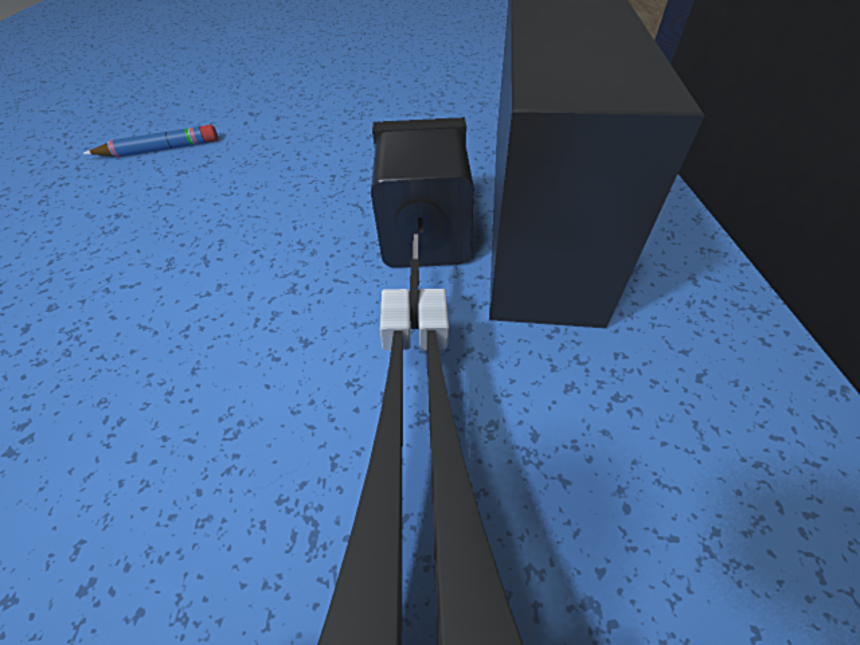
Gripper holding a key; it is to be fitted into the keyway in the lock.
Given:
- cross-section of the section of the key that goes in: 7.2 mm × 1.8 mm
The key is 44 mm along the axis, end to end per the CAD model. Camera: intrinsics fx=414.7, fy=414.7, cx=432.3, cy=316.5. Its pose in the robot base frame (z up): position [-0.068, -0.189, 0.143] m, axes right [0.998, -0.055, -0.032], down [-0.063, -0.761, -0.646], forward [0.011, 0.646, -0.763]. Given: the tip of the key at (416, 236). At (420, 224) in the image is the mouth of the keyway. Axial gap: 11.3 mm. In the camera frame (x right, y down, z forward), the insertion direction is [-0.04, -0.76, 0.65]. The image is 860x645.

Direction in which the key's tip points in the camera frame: [-0.01, -0.79, 0.62]
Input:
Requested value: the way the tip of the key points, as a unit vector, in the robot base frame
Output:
[0.05, 1.00, 0.04]
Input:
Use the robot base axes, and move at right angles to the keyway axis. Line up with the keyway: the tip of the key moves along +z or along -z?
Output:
-z
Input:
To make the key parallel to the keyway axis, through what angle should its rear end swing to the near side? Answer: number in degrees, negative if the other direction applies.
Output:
2
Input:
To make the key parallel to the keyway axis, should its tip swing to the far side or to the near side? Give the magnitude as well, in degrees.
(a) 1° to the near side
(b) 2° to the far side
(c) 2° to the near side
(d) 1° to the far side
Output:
b
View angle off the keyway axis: 37°
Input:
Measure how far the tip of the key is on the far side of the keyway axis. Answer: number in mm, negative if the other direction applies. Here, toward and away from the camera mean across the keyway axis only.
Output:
-2.4
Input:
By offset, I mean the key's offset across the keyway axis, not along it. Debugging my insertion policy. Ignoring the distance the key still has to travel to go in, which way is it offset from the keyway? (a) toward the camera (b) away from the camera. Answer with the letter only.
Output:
a
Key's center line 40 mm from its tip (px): (414, 310)
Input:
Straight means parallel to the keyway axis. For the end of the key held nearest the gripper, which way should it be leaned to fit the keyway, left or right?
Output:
right
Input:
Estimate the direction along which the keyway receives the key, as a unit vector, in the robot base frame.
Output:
[0.01, 1.00, 0.00]
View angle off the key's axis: 41°
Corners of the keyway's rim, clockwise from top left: (417, 217), (422, 217), (423, 231), (418, 231)
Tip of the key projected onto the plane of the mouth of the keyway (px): (415, 220)
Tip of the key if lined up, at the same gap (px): (420, 241)
